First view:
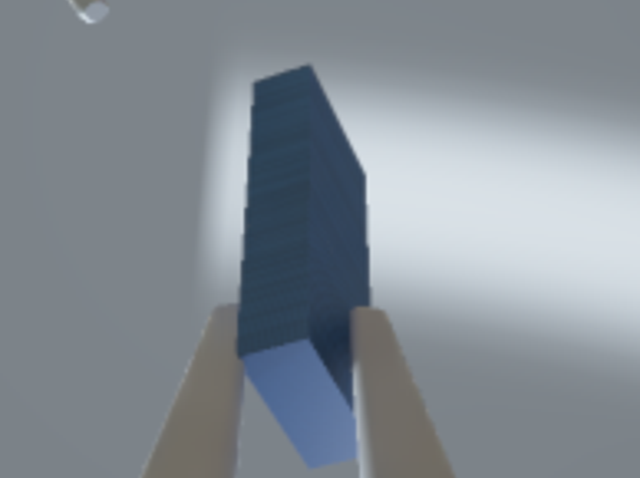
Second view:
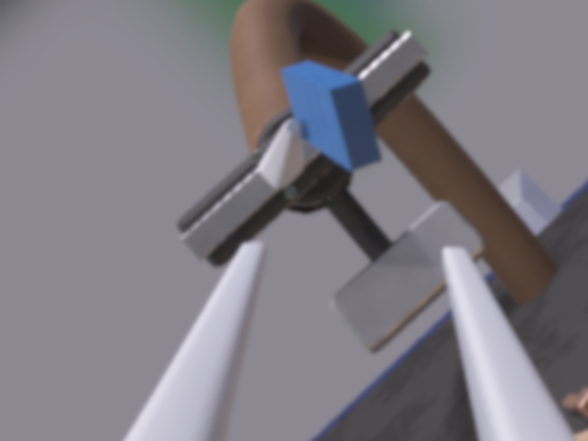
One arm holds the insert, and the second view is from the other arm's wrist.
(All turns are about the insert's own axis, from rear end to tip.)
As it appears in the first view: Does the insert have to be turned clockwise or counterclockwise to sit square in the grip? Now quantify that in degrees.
Clockwise, 24 degrees
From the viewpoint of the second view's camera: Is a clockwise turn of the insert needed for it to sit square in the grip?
No
